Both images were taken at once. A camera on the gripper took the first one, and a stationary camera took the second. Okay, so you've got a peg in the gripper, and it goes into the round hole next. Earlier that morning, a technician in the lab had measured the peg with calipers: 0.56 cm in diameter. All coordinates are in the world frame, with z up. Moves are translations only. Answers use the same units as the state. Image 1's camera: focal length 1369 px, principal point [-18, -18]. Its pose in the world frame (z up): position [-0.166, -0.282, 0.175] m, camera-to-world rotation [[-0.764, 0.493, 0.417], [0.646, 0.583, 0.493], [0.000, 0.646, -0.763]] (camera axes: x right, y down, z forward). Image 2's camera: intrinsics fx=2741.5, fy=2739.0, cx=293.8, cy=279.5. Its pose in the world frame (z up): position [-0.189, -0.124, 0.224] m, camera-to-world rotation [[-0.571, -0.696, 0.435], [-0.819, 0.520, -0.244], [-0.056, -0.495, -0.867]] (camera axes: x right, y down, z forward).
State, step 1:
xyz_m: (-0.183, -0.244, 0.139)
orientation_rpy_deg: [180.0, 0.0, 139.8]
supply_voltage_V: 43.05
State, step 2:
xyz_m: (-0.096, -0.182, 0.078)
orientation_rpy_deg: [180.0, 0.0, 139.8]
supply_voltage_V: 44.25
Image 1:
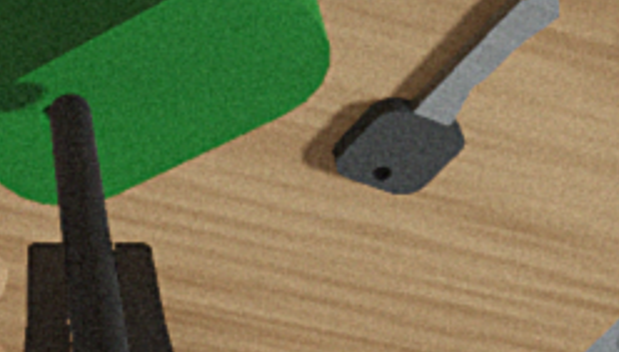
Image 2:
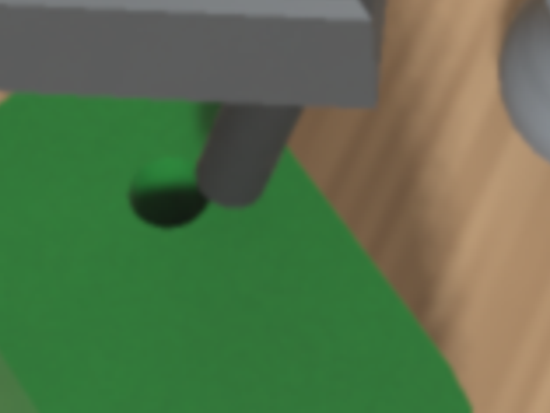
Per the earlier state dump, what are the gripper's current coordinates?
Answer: (-0.096, -0.182, 0.078)
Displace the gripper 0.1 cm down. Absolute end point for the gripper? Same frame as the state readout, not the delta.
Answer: (-0.096, -0.182, 0.077)
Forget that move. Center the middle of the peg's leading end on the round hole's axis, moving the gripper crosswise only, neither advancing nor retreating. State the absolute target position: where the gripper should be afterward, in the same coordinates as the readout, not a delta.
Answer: (-0.092, -0.178, 0.078)
